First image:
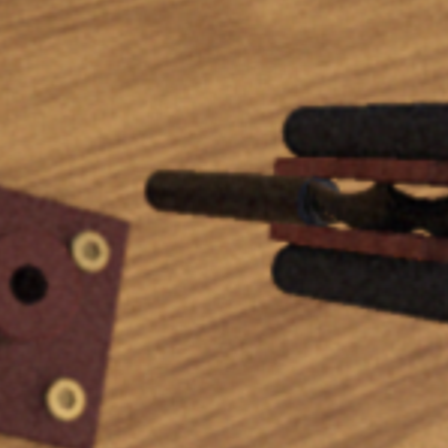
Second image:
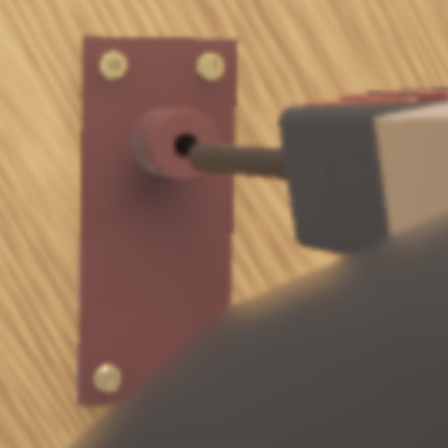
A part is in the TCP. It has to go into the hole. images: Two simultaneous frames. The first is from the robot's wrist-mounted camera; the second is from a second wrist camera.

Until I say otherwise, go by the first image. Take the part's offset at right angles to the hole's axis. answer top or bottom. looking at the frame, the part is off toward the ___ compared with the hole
top
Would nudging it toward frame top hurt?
Yes
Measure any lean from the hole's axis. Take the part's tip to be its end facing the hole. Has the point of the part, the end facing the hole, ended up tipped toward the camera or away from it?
Away from it
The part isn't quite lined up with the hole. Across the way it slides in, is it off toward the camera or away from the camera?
away
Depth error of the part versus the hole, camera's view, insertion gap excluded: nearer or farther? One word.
farther
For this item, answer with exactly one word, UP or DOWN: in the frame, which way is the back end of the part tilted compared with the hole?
DOWN
